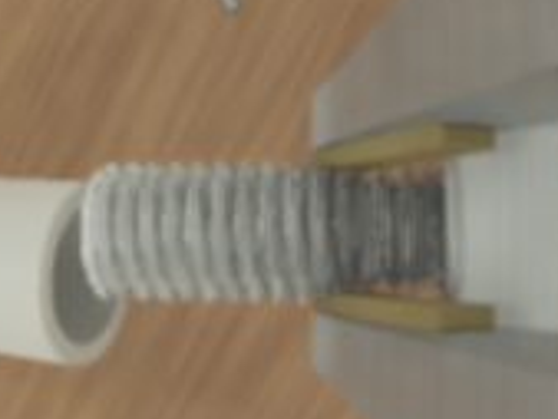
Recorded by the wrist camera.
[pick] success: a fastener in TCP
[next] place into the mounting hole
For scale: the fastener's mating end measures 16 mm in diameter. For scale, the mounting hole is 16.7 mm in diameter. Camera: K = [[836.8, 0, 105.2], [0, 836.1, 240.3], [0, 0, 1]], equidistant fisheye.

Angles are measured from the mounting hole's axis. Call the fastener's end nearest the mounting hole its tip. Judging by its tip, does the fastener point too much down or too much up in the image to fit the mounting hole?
down
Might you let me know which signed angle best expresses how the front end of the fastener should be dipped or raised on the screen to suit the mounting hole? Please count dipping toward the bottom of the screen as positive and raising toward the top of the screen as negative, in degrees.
-5°
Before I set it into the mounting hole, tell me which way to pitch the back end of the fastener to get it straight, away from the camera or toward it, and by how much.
Toward the camera by 8°
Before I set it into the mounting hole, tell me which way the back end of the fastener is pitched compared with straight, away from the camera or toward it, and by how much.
Away from the camera by 8°
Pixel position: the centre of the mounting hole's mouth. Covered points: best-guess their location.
(89,274)
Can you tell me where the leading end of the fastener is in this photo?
(105,232)
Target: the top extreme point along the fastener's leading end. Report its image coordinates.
(106,169)
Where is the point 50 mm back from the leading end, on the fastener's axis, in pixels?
(553,231)
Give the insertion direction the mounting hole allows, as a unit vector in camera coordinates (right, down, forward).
[-0.87, -0.07, 0.48]
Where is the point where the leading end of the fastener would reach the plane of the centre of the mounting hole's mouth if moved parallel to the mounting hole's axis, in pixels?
(94,231)
